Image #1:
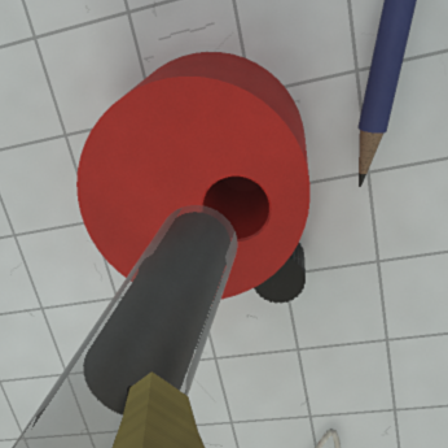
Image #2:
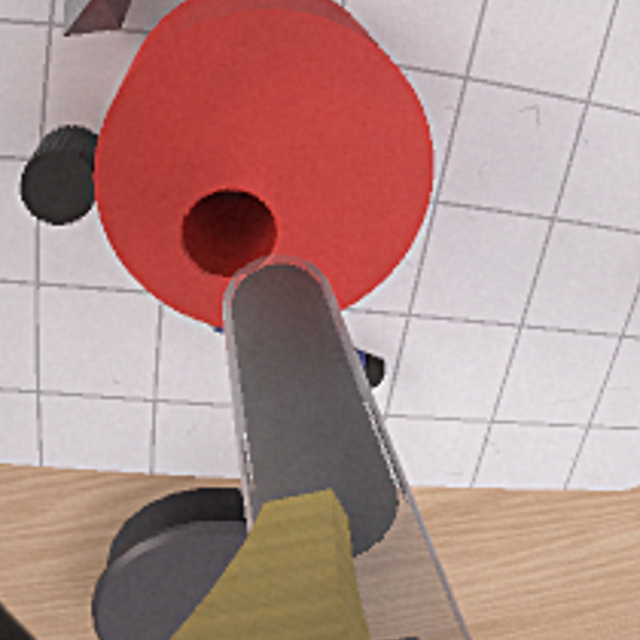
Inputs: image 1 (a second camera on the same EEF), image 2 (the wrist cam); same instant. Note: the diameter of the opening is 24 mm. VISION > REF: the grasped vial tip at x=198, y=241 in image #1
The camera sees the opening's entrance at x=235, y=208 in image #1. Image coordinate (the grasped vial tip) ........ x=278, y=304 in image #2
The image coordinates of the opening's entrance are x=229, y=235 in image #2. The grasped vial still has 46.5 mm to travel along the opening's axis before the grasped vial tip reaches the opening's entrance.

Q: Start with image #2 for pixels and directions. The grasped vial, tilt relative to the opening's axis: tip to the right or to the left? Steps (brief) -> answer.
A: Tip at x=278, y=304
50 mm back along its center line: x=311, y=440
If it were straight, that would be at x=300, y=456
The difference has a component of 11.8 px to the right
At about 6.49 px/mm, that's 11.8 / 6.49 = 1.8 mm
Its tail end leans asin(1.8 / 50) = 2° that way, so its tip points to the left
So: Left
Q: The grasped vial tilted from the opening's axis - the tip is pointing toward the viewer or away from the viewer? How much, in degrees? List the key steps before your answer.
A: Tip at x=278, y=304
50 mm back along its center line: x=311, y=440
If it were straight, that would be at x=300, y=456
The difference has a component of 14.1 px toward the viewer
At about 5.17 px/mm, that's 14.1 / 5.17 = 2.7 mm
Its tail end leans asin(2.7 / 50) = 3° that way, so its tip points away from the viewer
So: Away, 3°
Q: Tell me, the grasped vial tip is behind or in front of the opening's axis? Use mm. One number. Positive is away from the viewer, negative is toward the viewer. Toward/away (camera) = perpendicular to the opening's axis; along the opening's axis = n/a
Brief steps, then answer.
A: Image #2: tip at x=278, y=304, opening at x=229, y=235
Image #1: tip at x=198, y=241, opening at x=235, y=208
Let g be the gap along the axis, d the offset away from image #2's camera, and s the offset to the right in image #2
s ≈ 9.6 mm
In image #2 it looks 14.4 mm out along the axis: 0.39 g + 0.92 d - 0.05 s = 14.4
In image #1 it looks 11.2 mm out along the axis: 0.36 g - 0.52 d - 0.77 s = 11.2
Solving: g = 46.5 mm, d = -3.5 mm
So: -3.5
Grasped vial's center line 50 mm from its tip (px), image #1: x=154, y=330
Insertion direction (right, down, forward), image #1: [0.18, -0.45, 0.88]
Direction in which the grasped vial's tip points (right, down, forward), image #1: [0.24, -0.43, 0.87]
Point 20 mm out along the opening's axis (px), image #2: x=230, y=269
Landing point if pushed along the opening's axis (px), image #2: x=266, y=218
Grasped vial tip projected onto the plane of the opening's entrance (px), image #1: x=215, y=189
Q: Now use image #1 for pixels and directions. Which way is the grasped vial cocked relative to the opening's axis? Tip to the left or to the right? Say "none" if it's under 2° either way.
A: Right
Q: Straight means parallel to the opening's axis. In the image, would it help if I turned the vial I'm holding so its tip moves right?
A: No
